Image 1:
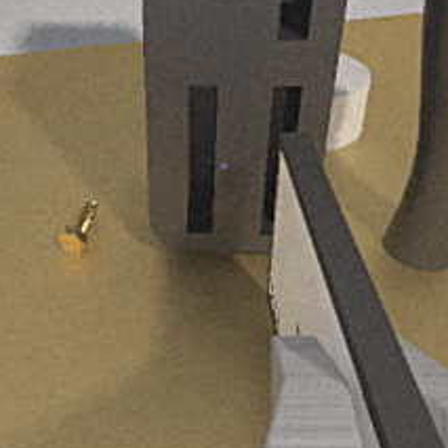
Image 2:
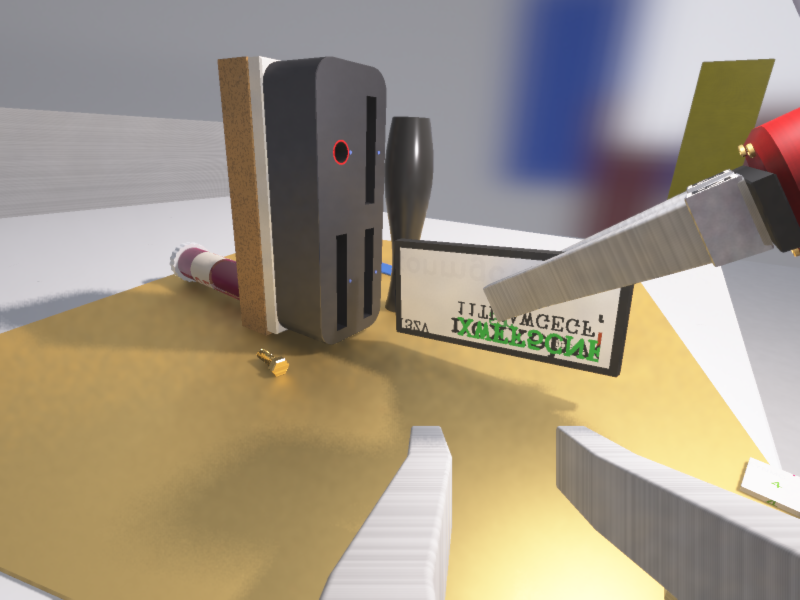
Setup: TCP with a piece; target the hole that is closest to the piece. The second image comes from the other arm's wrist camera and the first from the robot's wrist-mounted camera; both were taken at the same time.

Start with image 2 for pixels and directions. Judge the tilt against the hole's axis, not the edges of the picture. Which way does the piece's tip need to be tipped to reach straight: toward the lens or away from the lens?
Away from the lens, by 2°.

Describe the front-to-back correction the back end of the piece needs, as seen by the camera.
Leaning toward the camera

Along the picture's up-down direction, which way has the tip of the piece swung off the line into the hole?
Downward

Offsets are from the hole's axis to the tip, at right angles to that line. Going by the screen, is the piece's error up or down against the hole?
The error is down on the screen.

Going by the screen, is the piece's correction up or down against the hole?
The correction is up on the screen.
